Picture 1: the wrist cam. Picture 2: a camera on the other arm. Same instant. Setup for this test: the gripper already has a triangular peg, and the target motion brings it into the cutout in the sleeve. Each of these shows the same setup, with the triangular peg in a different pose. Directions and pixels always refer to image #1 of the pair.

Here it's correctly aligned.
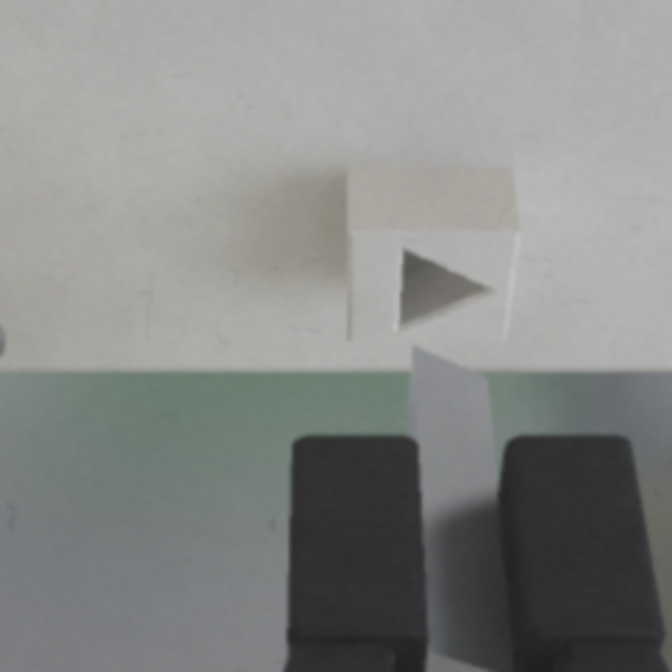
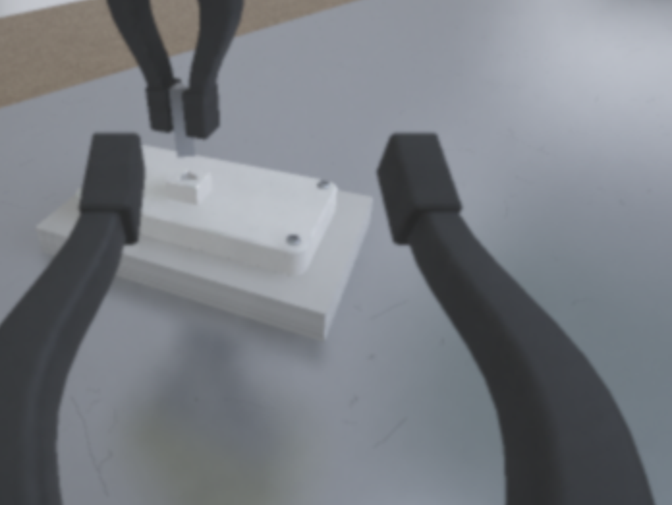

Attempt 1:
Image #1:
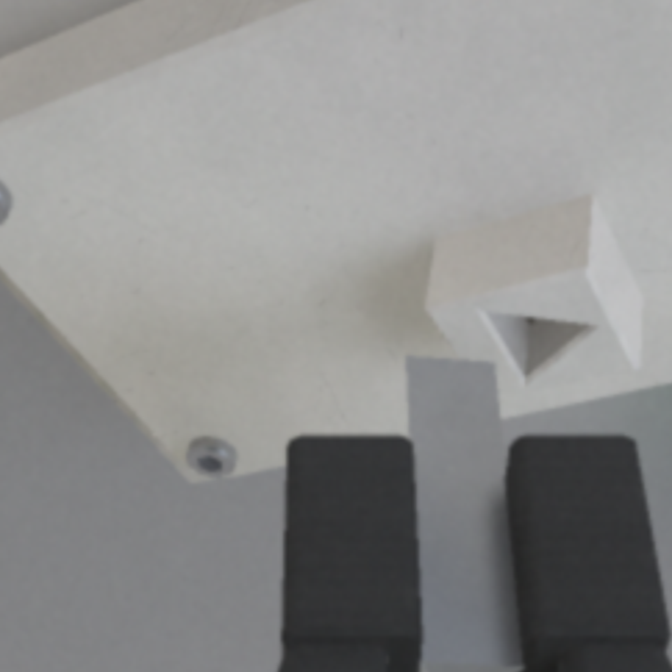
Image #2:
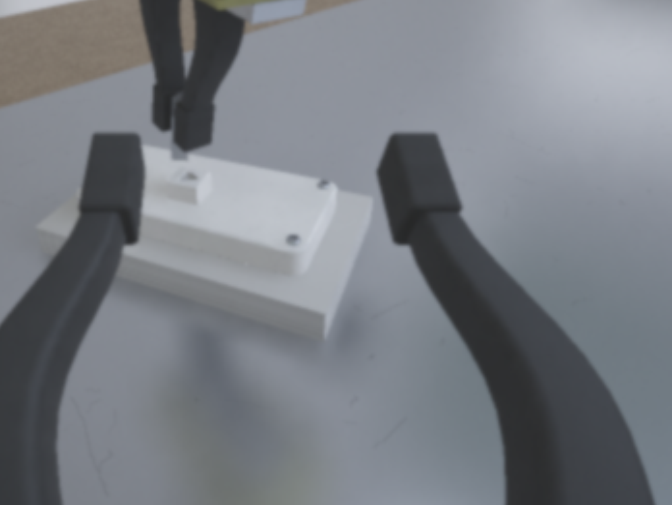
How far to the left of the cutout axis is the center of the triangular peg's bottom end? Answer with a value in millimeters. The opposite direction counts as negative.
7
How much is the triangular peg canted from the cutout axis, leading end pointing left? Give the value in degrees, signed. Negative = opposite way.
9

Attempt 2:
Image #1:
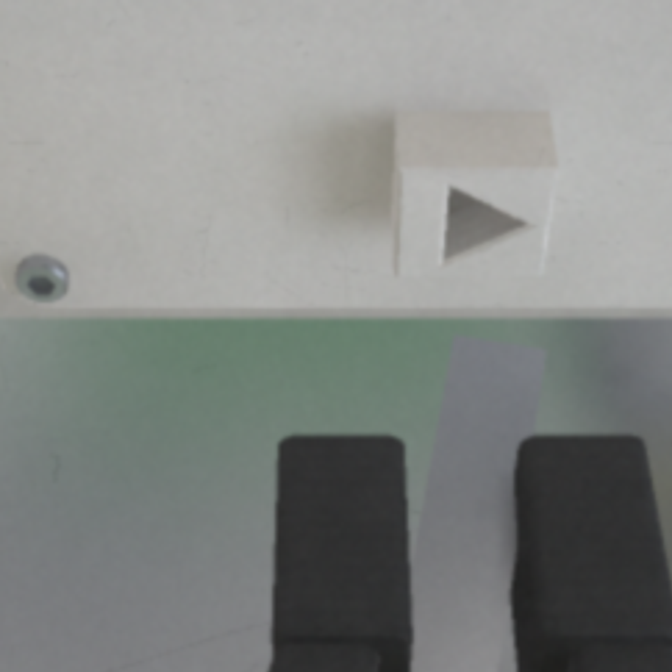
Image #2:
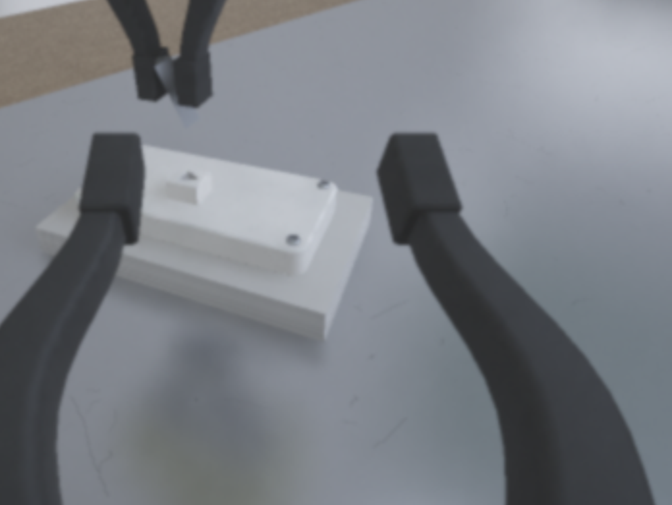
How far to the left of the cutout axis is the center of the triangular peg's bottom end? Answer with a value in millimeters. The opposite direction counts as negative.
-1
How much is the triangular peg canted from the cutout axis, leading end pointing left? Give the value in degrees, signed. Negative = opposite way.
-13

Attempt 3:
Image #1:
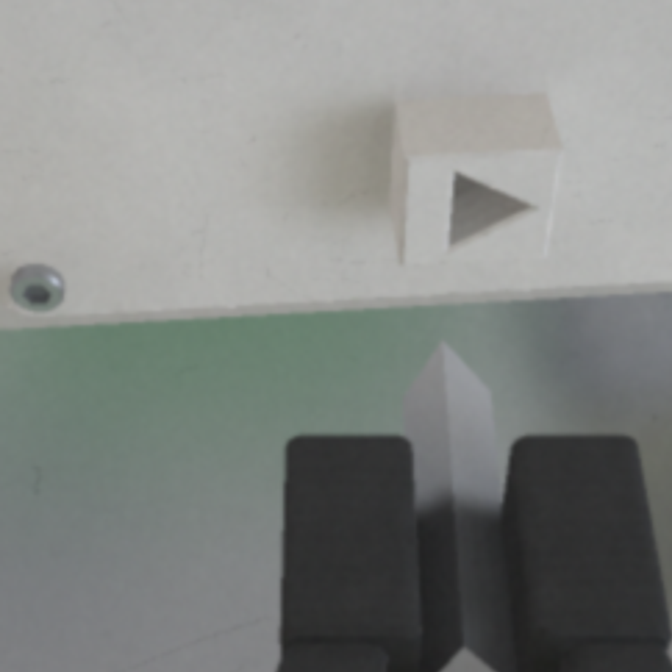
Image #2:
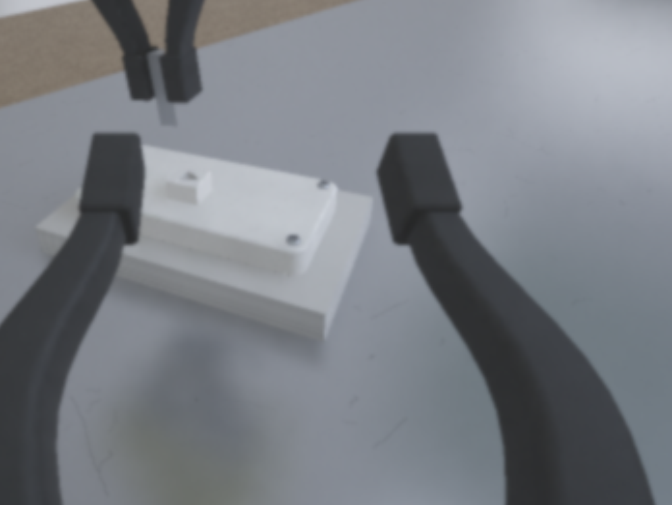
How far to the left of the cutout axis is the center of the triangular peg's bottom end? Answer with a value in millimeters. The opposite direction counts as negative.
6
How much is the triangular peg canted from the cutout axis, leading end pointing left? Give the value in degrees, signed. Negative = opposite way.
-5

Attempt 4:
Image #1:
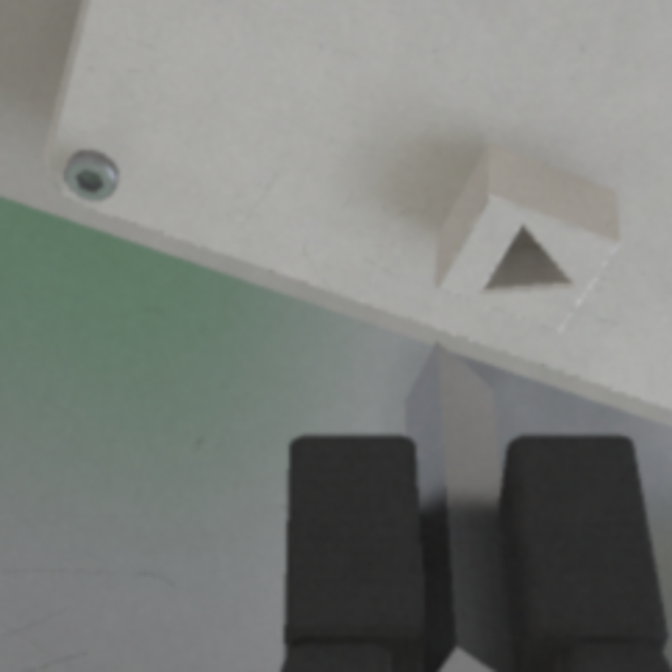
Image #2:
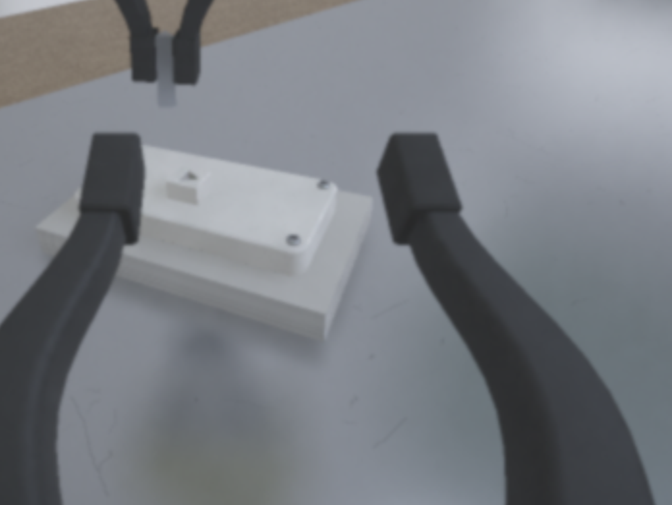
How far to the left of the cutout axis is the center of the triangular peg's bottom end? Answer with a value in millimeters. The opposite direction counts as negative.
7
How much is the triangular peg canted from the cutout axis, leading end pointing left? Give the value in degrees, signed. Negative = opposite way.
5

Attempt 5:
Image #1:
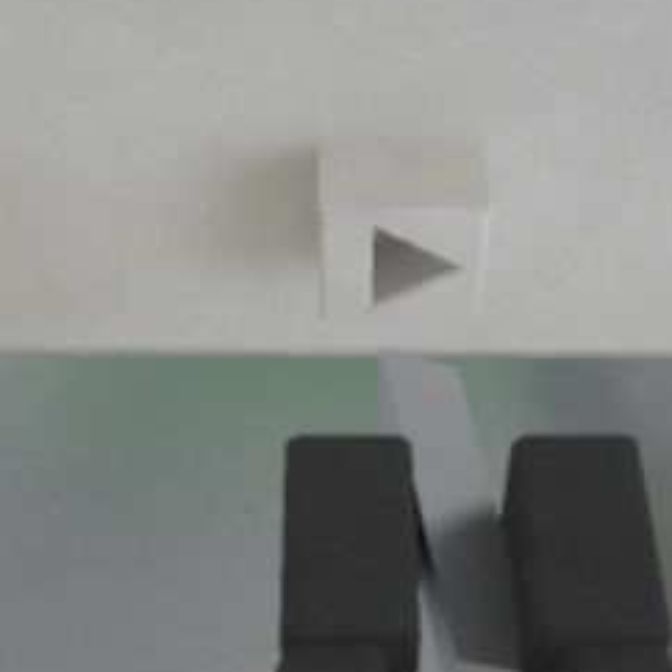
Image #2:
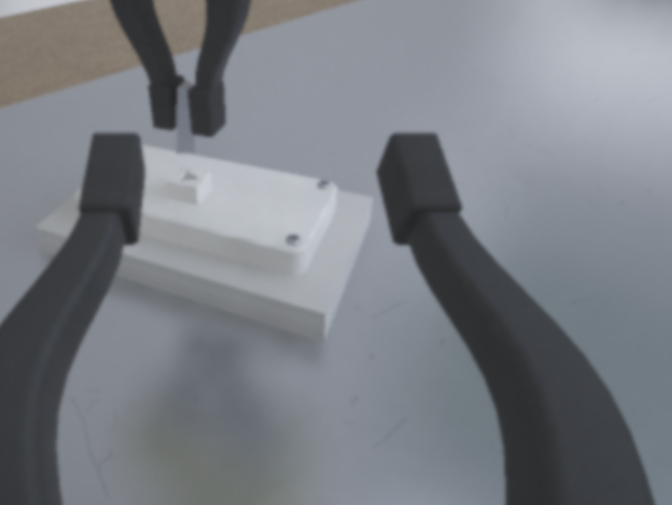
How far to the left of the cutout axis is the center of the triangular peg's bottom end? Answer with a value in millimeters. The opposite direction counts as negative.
0
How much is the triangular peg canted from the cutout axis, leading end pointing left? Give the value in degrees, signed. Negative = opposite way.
9
